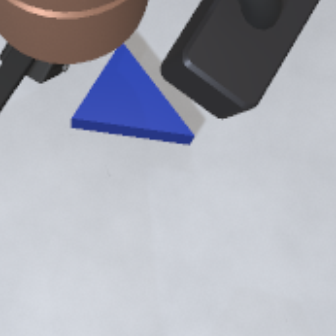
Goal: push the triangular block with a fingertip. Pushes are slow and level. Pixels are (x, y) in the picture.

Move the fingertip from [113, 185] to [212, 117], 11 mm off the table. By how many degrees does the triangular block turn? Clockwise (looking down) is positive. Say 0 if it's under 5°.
-29
